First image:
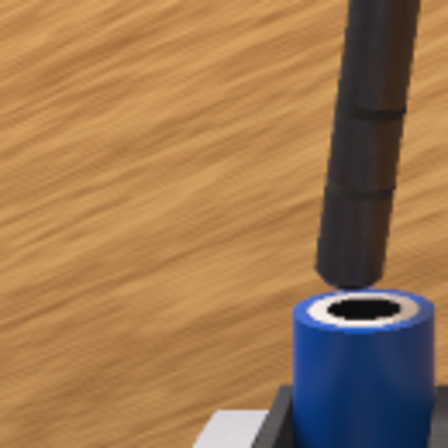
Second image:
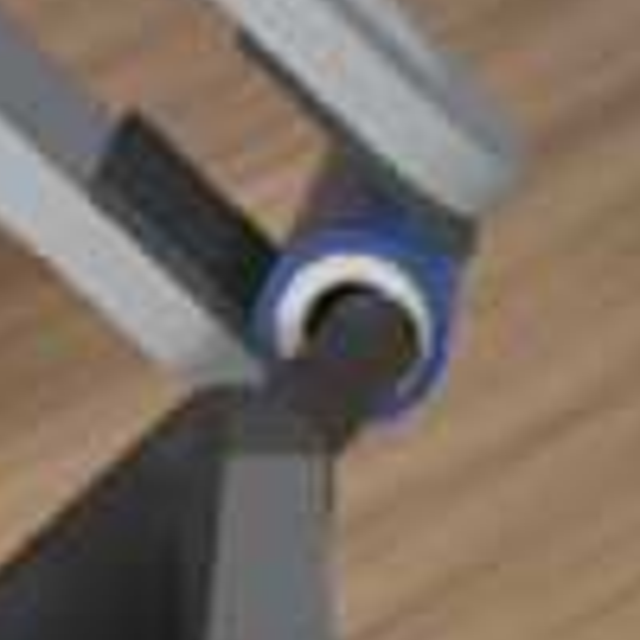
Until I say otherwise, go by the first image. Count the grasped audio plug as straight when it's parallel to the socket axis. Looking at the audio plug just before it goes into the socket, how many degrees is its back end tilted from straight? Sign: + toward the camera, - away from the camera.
+8°
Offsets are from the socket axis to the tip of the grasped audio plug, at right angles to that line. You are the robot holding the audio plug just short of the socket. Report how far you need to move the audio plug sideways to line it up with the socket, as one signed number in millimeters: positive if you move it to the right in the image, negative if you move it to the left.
+1.5 mm
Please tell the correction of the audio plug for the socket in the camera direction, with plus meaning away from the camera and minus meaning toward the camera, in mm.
-1.4 mm
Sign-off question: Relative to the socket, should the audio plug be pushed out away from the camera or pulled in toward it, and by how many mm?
In toward the camera, 1.4 mm
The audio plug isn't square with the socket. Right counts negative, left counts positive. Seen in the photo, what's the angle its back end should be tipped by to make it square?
7°
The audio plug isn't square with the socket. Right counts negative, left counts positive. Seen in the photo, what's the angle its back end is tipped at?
-7°
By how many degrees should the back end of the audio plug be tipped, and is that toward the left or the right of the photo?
7°, toward the left.
